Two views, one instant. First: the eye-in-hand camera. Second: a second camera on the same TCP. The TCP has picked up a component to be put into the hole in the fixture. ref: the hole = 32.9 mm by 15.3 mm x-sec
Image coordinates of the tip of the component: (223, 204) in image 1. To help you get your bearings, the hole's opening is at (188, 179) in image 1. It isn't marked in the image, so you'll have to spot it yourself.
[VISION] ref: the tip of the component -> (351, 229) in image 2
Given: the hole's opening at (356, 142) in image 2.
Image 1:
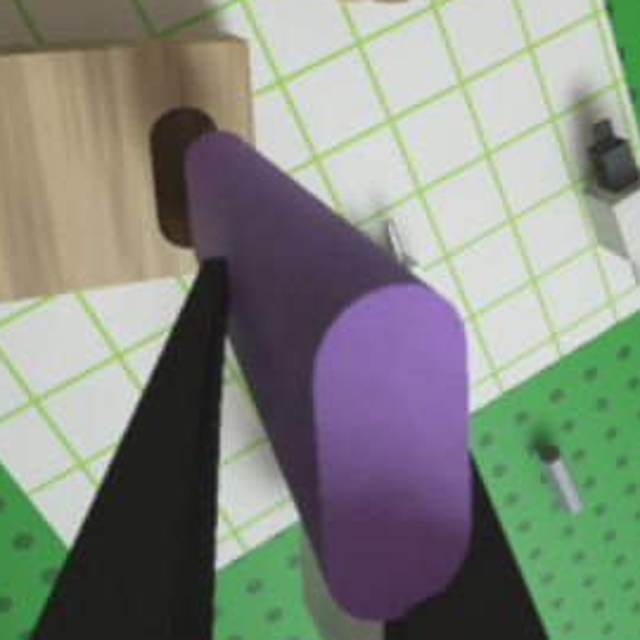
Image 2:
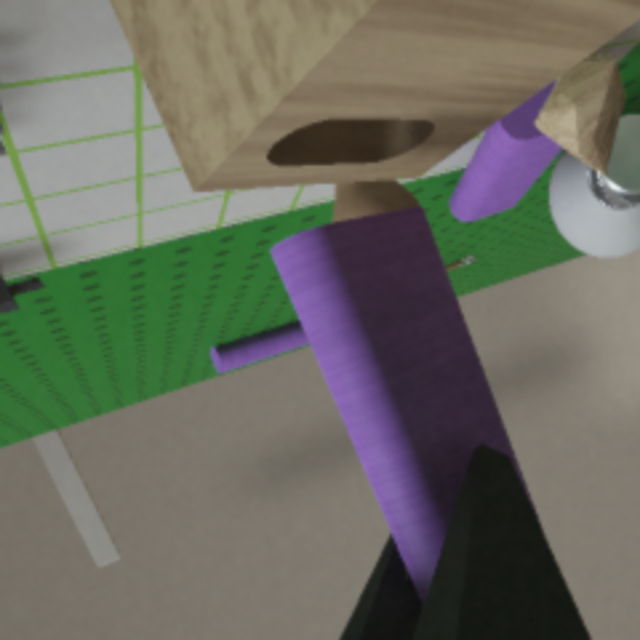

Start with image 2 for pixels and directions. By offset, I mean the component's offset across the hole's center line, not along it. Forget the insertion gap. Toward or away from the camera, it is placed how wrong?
Too far away from the camera

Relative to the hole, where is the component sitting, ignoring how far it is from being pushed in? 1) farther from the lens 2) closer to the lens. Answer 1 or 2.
1

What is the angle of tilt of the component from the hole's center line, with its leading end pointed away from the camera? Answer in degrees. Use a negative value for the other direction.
-4

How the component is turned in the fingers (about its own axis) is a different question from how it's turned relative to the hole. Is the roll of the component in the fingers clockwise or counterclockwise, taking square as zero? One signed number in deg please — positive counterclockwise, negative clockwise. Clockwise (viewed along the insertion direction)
3

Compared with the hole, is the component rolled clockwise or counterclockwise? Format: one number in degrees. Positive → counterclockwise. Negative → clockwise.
0

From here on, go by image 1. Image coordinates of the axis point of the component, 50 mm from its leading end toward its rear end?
(287, 298)

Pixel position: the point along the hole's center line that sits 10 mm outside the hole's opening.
(192, 193)

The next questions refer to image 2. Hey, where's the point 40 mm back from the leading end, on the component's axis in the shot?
(438, 446)

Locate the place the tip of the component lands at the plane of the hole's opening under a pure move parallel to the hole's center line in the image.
(323, 160)

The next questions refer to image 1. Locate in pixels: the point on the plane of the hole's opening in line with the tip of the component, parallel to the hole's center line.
(216, 188)
